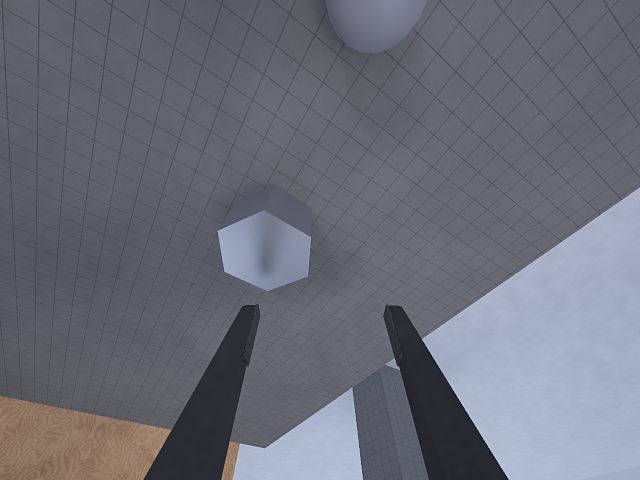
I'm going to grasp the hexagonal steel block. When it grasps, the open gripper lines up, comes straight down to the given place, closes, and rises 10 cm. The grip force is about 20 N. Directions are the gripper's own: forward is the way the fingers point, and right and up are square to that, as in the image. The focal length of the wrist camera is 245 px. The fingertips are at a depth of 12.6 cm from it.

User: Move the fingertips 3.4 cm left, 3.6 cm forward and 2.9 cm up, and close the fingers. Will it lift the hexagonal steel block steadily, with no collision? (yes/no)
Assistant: yes

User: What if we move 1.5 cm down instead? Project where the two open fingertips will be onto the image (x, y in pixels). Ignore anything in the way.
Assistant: (262, 328) and (379, 328)

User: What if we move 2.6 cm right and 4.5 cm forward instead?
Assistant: (311, 256) and (407, 257)
